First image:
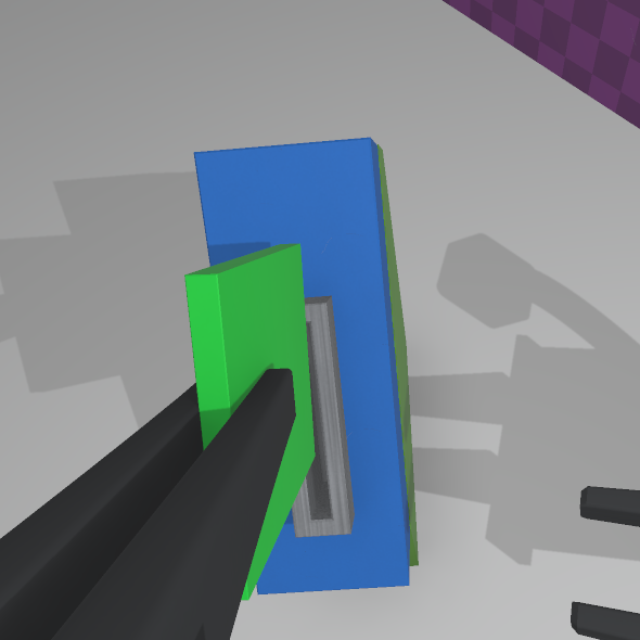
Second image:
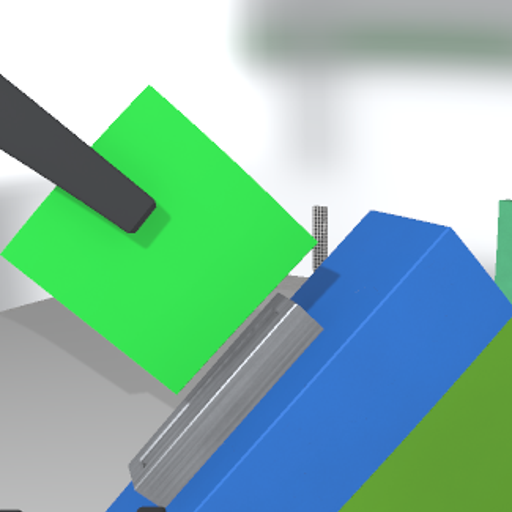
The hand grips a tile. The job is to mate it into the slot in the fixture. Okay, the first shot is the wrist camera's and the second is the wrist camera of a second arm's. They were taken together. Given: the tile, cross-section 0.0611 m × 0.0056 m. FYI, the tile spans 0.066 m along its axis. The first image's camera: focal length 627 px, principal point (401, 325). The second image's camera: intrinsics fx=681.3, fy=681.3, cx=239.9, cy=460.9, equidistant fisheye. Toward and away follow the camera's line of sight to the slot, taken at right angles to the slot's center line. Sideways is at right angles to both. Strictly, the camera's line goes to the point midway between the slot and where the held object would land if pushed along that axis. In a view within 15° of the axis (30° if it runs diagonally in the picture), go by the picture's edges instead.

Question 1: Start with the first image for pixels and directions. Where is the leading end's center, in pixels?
(298, 353)
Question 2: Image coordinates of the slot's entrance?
(310, 425)
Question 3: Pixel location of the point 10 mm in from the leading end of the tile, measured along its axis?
(290, 363)
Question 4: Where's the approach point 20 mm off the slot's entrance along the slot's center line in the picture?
(297, 453)
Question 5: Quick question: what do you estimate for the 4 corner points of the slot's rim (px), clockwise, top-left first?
(286, 324), (309, 323), (331, 519), (310, 521)
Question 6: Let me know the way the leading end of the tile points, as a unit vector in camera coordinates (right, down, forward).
[0.05, -0.21, 0.98]
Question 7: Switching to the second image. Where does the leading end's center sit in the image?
(244, 316)
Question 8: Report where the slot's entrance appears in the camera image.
(206, 388)
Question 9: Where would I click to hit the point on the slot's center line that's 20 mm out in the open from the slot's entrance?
(156, 348)
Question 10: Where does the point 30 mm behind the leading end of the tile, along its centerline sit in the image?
(169, 250)
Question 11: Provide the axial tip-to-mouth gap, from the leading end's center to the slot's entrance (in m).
0.0060 m
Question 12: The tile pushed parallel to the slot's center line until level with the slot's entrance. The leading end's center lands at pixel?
(259, 329)
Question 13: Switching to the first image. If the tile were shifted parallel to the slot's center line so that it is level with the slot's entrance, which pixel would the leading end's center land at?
(302, 348)
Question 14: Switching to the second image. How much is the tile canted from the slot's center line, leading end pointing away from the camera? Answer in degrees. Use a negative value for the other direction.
-2
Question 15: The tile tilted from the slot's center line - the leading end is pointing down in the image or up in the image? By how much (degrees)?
Down, 1°
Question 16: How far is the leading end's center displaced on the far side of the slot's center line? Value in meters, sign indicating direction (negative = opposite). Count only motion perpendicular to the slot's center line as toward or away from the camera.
-0.0016
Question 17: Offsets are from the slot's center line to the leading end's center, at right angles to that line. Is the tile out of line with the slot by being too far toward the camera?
Yes
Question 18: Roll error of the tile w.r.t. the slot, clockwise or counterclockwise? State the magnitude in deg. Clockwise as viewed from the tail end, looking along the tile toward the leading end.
Clockwise, 2°
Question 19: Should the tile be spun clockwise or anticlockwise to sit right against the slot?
anticlockwise
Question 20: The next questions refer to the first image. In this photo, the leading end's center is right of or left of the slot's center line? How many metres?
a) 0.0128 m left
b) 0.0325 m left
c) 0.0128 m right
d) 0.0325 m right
a
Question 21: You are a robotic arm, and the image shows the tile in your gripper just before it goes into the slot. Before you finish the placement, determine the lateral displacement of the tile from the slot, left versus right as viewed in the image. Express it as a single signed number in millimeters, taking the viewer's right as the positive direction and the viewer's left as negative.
-12.8 mm
